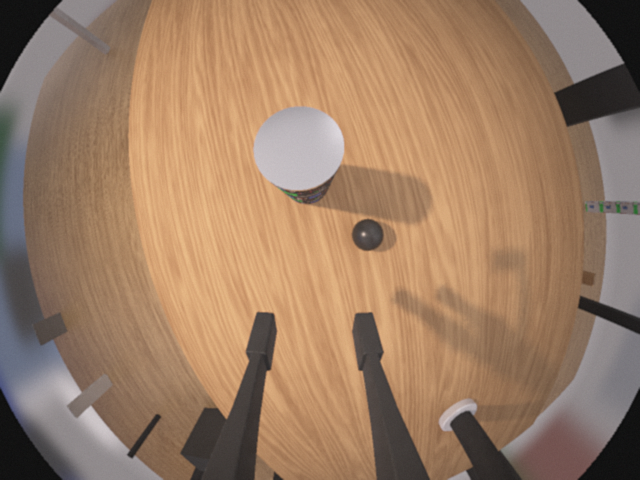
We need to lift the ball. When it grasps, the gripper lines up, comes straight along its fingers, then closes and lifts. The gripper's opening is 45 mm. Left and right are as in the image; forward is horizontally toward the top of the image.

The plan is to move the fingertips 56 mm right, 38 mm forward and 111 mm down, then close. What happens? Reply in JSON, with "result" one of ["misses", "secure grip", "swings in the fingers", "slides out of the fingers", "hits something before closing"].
{"result": "slides out of the fingers"}

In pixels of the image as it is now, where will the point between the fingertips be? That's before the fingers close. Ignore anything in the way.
[367, 238]

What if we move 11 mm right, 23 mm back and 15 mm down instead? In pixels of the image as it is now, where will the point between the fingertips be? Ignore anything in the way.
[331, 341]

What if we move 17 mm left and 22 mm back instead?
[288, 352]
